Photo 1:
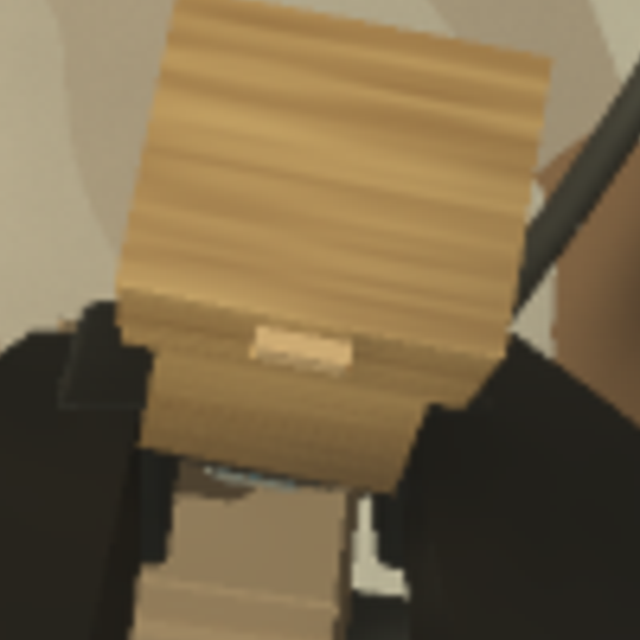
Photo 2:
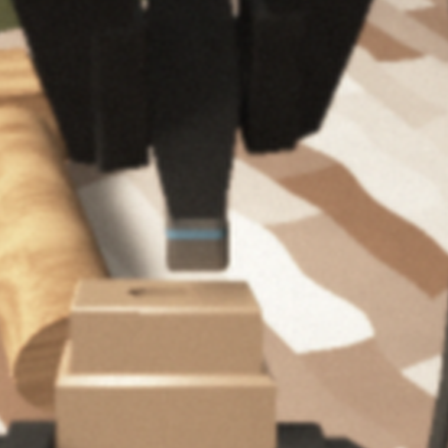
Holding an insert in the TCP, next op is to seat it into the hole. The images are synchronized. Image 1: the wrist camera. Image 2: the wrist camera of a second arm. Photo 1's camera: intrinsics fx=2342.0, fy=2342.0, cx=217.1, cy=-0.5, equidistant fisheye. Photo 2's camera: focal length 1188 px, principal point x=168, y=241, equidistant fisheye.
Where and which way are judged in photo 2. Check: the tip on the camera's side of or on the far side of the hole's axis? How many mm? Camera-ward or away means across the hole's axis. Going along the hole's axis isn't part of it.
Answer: 0.0 mm

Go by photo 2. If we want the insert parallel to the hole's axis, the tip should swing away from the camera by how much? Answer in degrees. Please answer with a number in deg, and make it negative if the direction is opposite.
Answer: -11

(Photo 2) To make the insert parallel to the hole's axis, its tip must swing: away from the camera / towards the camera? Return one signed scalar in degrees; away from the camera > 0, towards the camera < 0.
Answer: -11

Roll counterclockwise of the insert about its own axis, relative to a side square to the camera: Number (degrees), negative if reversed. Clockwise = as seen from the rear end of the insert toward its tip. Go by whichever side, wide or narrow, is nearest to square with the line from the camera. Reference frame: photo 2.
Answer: -1

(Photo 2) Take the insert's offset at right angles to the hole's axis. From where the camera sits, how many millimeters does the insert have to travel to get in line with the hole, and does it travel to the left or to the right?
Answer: 3.7 mm, to the left

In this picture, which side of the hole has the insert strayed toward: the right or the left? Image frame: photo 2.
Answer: It has strayed toward the right.

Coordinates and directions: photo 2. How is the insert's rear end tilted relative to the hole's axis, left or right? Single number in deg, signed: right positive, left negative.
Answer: -3

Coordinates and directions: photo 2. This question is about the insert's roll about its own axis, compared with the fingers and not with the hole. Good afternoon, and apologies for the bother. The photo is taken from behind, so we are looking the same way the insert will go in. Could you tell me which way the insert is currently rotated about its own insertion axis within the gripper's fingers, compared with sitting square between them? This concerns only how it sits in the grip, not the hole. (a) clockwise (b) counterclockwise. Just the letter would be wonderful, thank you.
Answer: a

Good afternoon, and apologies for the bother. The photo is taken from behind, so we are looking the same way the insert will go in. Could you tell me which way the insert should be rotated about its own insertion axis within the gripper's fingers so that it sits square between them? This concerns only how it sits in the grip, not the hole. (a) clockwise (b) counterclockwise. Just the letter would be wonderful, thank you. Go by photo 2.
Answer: b

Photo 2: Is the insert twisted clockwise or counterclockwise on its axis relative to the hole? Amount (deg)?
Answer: clockwise, 4 degrees
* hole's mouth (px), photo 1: x=197, y=460
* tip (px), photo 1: x=259, y=457
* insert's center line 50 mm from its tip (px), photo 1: x=302, y=301
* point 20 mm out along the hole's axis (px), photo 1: x=228, y=351
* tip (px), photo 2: x=198, y=267
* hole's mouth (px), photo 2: x=165, y=292
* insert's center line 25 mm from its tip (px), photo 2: x=191, y=44
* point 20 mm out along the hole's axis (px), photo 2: x=166, y=112
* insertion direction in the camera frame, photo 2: [-0.01, 0.99, 0.15]
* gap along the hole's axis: 2.9 mm
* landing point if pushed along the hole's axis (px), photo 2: x=198, y=292
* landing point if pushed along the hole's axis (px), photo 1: x=254, y=471

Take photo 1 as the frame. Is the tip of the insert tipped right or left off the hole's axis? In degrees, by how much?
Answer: right, 1 degree

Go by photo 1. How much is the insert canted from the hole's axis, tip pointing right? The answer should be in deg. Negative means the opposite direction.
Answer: 1
